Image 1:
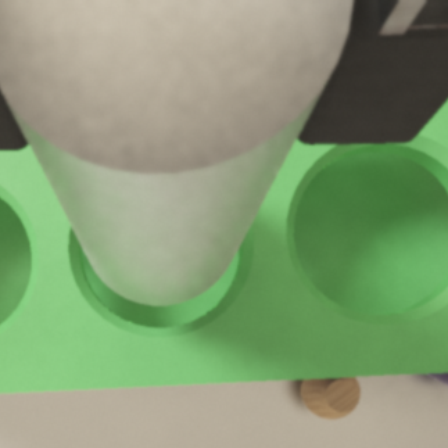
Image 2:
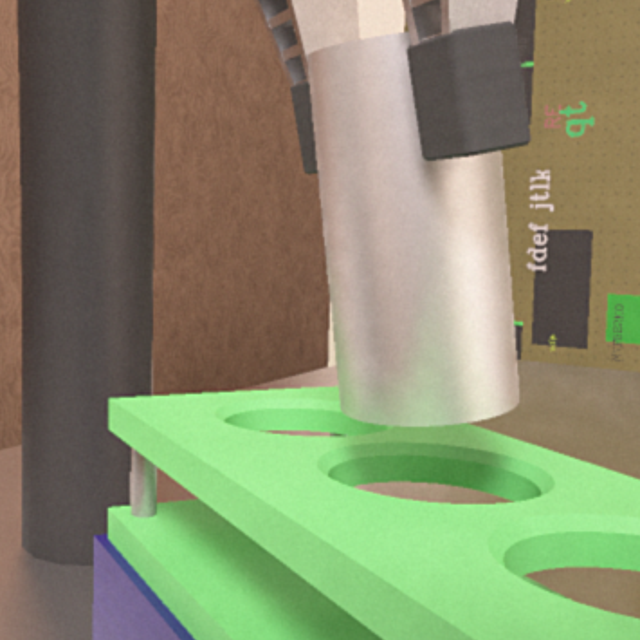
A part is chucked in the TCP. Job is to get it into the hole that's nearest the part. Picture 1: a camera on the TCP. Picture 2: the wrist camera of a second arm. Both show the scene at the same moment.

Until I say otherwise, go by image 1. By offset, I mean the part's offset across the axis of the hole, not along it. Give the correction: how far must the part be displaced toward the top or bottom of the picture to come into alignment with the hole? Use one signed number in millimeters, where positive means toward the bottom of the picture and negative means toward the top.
+1.0 mm
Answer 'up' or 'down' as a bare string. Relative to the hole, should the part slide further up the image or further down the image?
down
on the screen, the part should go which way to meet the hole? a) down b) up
a
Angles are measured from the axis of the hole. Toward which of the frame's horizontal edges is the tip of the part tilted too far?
Toward the bottom edge
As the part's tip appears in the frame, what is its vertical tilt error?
Tip tilted down
